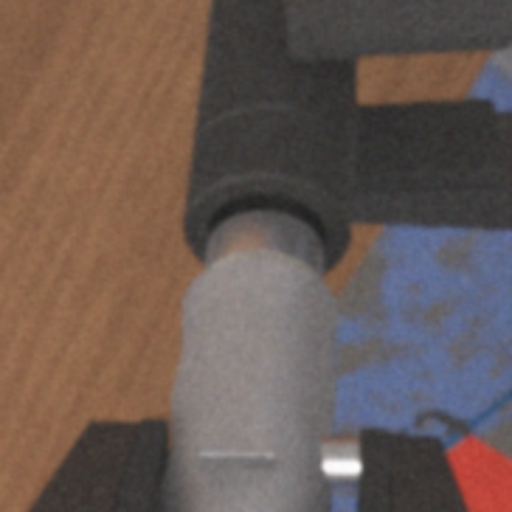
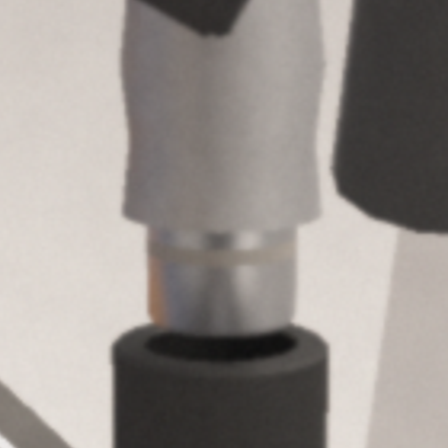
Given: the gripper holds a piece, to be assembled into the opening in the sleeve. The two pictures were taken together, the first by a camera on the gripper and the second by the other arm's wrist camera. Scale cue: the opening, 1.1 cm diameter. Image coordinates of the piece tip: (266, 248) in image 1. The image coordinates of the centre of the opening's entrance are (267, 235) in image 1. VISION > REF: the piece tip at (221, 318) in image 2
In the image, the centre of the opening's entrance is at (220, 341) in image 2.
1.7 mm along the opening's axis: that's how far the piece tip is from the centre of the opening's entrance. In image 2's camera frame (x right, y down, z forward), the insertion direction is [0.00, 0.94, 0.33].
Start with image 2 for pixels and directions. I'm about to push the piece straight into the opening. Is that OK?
Yes. It's lined up and straight, so guide it straight in.
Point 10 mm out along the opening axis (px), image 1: (260, 317)
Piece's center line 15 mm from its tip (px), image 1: (255, 376)
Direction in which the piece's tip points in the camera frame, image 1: [0.05, -0.79, 0.61]
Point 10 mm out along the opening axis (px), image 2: (220, 203)
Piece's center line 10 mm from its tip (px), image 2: (222, 179)
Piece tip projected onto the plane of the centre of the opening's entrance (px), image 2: (221, 341)
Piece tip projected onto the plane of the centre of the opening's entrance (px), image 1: (267, 235)
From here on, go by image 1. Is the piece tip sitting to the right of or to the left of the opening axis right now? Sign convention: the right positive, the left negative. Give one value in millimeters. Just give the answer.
0.0
